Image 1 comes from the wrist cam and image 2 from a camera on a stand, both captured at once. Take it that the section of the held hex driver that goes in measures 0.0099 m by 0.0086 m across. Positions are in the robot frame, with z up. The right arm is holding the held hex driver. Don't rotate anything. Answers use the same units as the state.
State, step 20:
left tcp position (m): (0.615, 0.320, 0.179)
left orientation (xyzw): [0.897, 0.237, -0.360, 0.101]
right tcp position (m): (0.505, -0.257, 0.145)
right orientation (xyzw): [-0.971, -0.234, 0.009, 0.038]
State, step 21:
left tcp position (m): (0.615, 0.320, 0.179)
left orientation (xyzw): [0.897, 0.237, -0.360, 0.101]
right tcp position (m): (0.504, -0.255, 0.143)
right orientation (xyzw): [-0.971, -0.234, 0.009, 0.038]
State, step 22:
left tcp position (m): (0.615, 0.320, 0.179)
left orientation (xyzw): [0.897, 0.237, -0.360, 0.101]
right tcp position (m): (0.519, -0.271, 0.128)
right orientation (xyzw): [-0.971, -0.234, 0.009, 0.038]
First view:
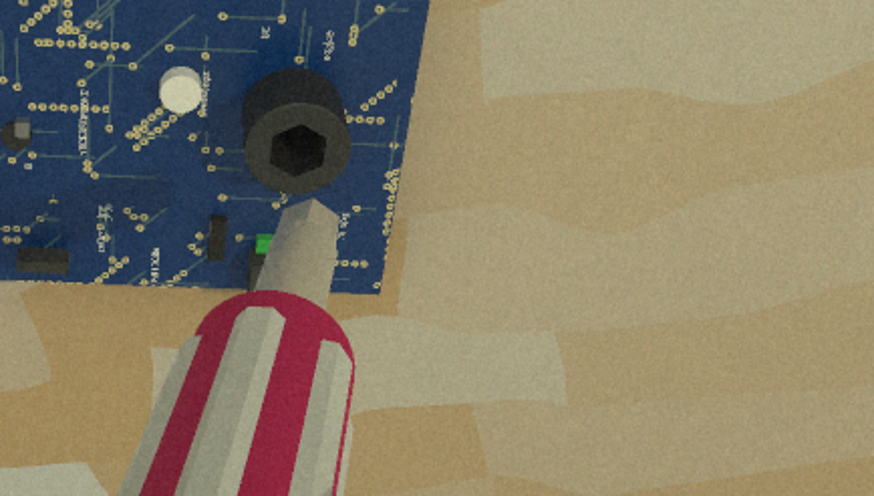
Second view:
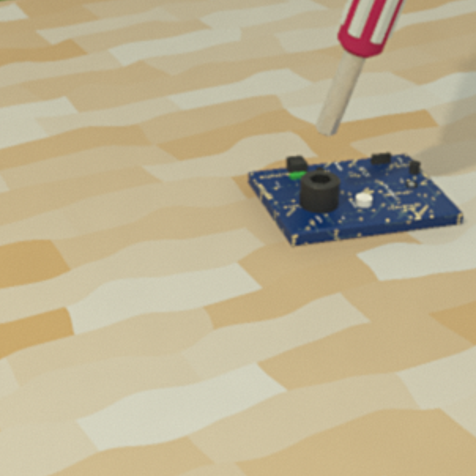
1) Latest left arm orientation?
[0.897, 0.237, -0.360, 0.101]
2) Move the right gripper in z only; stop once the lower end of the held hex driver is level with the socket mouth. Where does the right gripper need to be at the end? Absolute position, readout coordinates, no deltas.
(0.519, -0.271, 0.104)
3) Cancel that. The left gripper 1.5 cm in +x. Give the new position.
(0.630, 0.320, 0.179)
